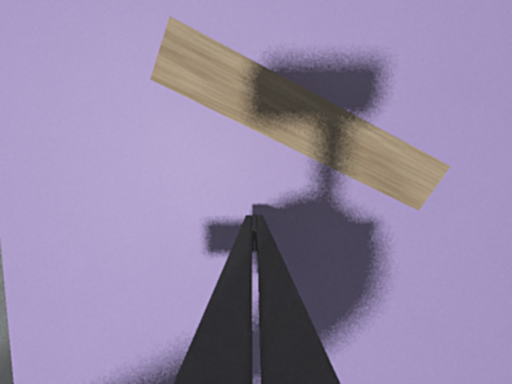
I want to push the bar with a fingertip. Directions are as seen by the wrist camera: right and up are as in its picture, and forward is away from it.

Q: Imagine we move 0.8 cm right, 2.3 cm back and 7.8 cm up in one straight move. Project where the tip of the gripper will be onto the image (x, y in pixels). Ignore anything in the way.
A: [270, 76]

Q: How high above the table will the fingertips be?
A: 1.3 cm

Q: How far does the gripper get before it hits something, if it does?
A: About 4.5 cm
